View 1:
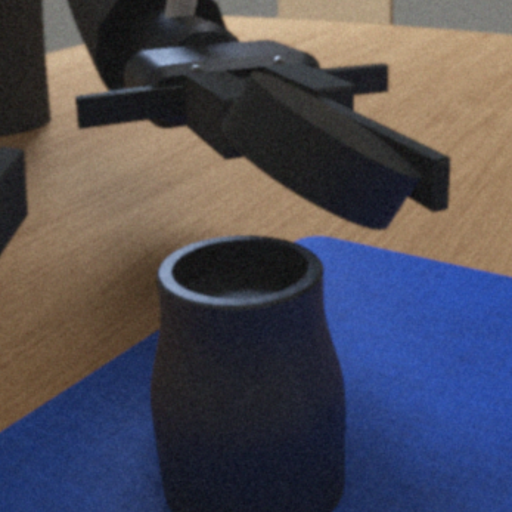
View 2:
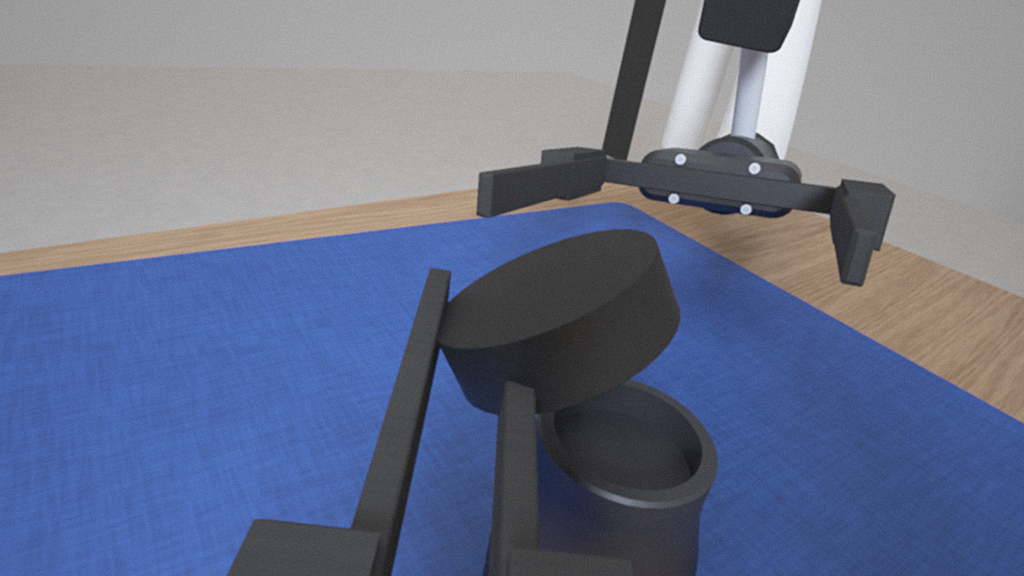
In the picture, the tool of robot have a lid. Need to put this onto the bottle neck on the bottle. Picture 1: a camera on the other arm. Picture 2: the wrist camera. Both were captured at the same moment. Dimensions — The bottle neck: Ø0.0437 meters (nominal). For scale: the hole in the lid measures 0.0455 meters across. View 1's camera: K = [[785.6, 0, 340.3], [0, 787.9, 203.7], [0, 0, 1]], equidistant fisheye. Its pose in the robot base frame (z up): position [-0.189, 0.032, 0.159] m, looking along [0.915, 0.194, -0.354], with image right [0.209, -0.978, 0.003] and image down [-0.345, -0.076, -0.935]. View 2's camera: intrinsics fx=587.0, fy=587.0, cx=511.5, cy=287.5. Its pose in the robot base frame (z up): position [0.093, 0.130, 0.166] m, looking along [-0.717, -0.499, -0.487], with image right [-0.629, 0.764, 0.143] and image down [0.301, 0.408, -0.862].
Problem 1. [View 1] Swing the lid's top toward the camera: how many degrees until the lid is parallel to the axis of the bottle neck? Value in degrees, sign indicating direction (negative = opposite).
4
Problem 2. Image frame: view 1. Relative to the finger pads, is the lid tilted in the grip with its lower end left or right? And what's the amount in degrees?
31° left
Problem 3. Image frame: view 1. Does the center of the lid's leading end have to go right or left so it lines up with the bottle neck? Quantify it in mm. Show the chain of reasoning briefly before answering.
Lower end at [305, 175], bottle neck at [239, 266]
Gap along the axis ≈ 22.3 mm
Pushed straight on, it lands at [306, 254]
Its miss has a component of 67.3 px right
Scale that way ≈ 3.8 px/mm
Offset = 67.3 / 3.8 = 17.7 mm
Answer: 17.7 mm left
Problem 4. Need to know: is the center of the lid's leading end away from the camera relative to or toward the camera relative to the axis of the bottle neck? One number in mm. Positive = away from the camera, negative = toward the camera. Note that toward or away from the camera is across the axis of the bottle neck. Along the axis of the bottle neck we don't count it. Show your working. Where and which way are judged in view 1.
View 1: lower end at [305, 175], bottle neck at [239, 266]
View 2: lower end at [567, 344], bottle neck at [627, 430]
Let g be the gap along the axis, d the offset away from view 1's camera, and s the offset to the right in view 1
s ≈ 17.7 mm
In view 1 it looks 22.5 mm out along the axis: 0.91 g + 0.42 d - 0.02 s = 22.5
In view 2 it looks 13.2 mm out along the axis: 0.77 g - 0.64 d + 0.01 s = 13.2
Solving: g = 22.2 mm, d = 6.3 mm
Answer: 6.3
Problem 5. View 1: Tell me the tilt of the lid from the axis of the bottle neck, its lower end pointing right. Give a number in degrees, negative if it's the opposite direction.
-32
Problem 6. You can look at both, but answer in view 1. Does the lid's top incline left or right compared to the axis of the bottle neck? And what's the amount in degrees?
32° right
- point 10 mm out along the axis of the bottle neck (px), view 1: [237, 231]
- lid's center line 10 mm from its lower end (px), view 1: [325, 142]
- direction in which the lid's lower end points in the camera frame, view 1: [-0.52, 0.83, 0.20]
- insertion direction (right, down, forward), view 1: [0.00, 0.94, 0.35]
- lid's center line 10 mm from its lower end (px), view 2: [550, 305]
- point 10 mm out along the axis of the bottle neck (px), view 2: [637, 398]
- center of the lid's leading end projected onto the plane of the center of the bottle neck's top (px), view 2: [549, 420]
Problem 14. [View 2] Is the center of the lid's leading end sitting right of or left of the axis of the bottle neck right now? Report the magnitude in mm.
18.2 mm left
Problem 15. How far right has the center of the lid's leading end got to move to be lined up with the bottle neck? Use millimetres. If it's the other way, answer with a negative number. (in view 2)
18.2
